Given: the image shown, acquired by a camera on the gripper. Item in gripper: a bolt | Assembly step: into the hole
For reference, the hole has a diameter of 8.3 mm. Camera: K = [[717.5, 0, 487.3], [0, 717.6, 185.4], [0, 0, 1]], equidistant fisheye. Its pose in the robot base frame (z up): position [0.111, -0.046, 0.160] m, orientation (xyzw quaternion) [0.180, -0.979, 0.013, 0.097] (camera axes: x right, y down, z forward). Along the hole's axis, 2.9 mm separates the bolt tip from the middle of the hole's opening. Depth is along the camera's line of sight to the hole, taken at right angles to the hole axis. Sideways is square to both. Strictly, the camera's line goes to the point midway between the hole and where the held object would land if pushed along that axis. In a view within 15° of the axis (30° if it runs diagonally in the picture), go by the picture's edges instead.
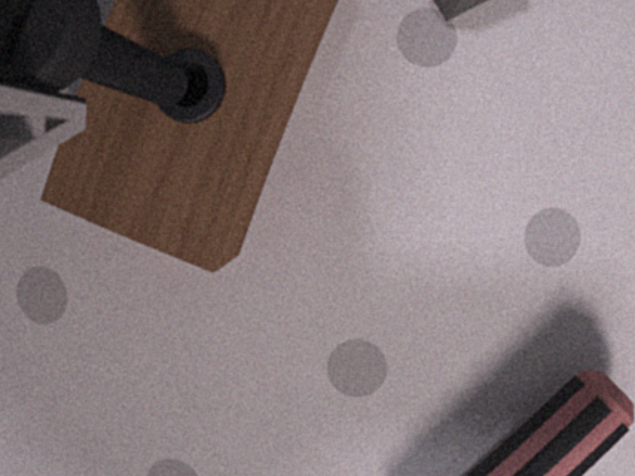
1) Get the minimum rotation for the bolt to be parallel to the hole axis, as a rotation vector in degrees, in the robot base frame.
[1, -8, 0]
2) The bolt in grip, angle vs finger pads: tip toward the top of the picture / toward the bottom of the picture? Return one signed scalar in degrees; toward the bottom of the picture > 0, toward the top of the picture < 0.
1
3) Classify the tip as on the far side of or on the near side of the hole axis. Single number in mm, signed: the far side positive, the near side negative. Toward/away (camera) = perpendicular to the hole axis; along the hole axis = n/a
2.4
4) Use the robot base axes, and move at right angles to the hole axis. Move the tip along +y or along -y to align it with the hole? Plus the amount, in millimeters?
-y, 1.3 mm
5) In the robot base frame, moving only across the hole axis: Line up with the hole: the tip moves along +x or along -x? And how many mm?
-x, 2.6 mm
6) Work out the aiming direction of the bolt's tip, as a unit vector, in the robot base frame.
[-0.13, -0.02, -0.99]
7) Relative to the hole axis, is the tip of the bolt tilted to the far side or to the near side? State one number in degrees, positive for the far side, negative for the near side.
-7
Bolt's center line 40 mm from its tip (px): (54, 35)
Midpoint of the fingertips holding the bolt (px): (67, 39)
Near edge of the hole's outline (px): (206, 95)
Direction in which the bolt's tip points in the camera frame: [-0.06, 0.02, 1.00]
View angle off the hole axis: 15 degrees
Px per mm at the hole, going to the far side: 5.3
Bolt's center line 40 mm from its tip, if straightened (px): (90, 42)
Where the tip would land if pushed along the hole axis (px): (171, 86)
